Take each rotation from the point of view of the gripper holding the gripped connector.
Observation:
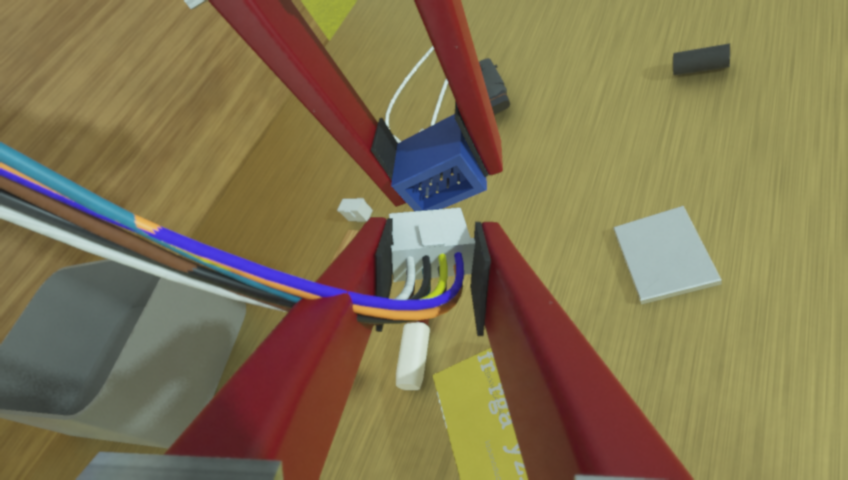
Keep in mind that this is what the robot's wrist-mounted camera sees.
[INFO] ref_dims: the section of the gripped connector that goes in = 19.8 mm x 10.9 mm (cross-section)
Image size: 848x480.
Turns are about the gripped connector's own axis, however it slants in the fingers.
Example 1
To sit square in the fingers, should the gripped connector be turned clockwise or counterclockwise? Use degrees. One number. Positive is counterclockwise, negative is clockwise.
0

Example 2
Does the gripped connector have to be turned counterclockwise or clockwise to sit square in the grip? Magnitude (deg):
0°
